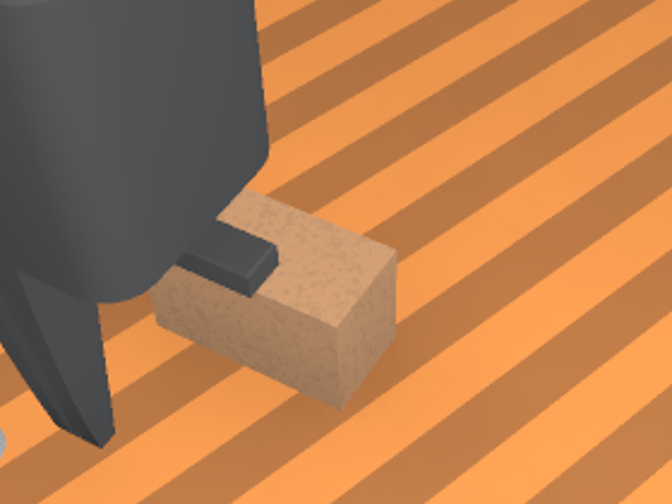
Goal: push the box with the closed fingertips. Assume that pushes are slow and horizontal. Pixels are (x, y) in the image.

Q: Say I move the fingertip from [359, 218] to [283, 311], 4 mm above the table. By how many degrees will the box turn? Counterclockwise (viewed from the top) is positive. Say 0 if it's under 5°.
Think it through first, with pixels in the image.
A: In the image, it goes mostly down.
The center of mass is at [270, 289]. Projected to the push's height, it's at [274, 320].
The push's line passes through the center of mass.
Pushing down, through the center of mass, slides it with almost no turn.
Answer: 0
